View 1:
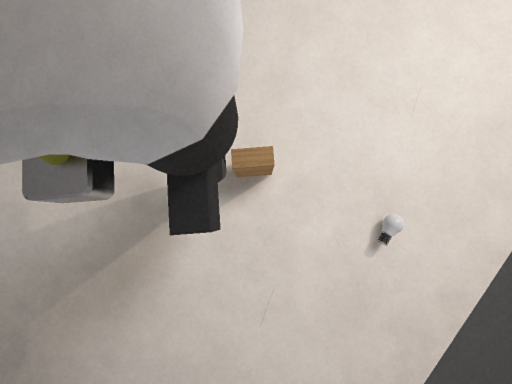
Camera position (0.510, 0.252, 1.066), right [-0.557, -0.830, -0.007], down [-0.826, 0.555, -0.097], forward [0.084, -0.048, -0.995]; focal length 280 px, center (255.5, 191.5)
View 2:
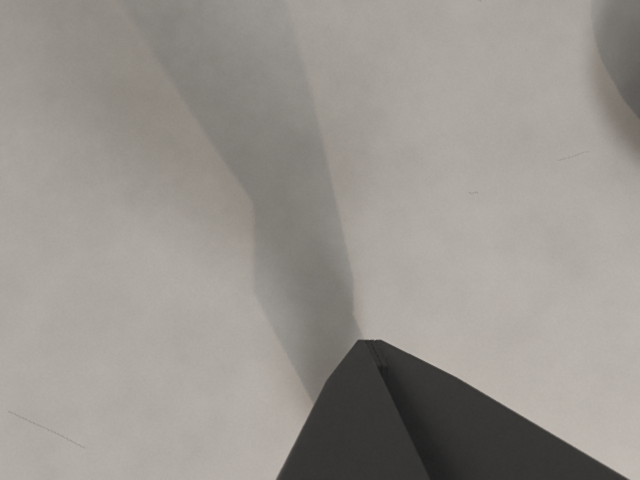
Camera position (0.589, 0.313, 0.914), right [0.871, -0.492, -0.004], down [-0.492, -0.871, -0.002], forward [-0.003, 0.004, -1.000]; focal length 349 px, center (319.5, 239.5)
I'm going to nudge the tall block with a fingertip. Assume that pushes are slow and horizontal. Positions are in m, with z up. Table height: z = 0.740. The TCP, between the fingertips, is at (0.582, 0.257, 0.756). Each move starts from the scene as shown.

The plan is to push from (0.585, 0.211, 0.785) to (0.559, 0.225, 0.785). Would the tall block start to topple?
Yes.

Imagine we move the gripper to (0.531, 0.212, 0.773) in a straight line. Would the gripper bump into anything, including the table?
Yes.
